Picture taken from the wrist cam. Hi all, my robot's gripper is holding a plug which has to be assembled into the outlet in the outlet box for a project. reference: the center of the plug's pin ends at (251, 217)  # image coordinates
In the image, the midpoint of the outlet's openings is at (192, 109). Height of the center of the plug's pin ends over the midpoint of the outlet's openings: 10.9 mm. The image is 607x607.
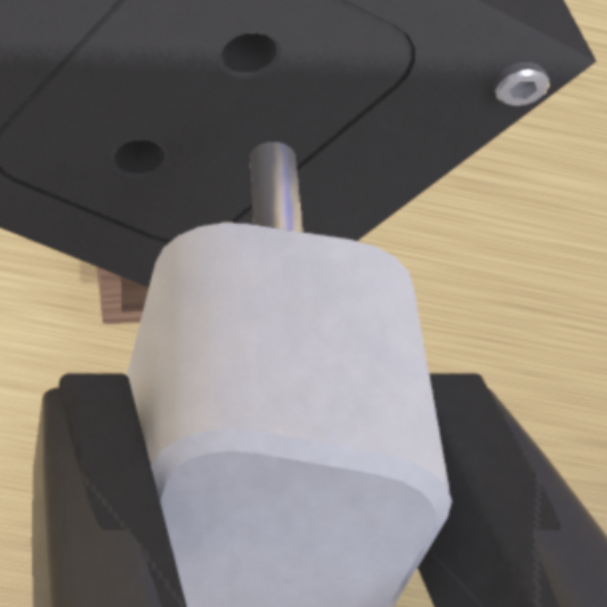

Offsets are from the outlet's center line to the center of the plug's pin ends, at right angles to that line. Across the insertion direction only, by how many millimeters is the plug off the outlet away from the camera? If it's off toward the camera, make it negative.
+6.3 mm

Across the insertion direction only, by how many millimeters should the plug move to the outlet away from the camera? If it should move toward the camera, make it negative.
-6.3 mm

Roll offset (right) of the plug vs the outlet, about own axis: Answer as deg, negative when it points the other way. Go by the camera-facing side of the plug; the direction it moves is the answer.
-27

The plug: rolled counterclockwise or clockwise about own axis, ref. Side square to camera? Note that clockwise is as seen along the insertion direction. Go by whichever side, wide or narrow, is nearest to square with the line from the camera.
Clockwise

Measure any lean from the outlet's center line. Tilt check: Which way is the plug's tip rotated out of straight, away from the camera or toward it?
The tip is rotated 5° away from the camera.

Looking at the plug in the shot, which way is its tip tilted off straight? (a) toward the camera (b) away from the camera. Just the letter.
b
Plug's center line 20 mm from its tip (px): (260, 373)
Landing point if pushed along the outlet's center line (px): (234, 141)
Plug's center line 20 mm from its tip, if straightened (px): (288, 381)
